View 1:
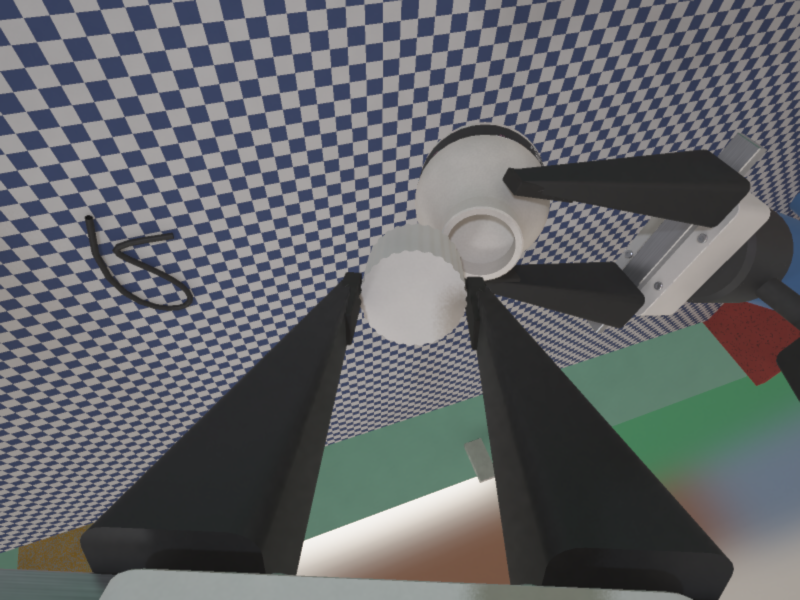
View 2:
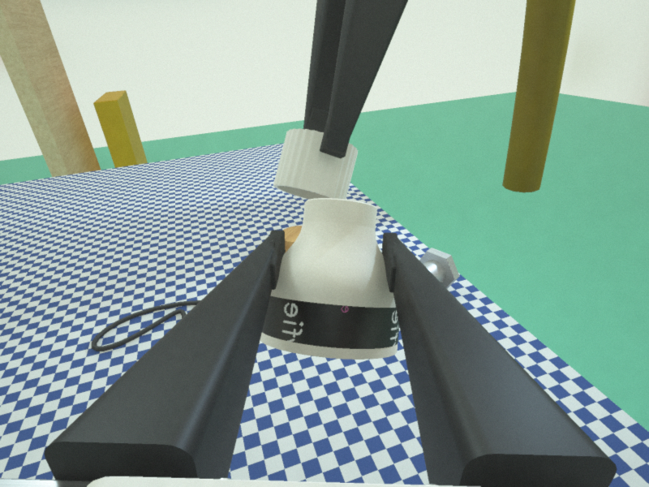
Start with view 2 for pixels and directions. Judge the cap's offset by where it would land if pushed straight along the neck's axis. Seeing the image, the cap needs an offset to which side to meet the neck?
The right

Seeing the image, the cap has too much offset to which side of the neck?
The left

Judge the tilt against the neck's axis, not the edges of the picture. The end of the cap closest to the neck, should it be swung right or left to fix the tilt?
It should be swung right.

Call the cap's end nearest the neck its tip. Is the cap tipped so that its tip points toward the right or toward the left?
Its tip points toward the left.

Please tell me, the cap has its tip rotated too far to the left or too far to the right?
Too far to the left.

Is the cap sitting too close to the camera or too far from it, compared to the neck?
Too far

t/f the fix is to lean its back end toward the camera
false
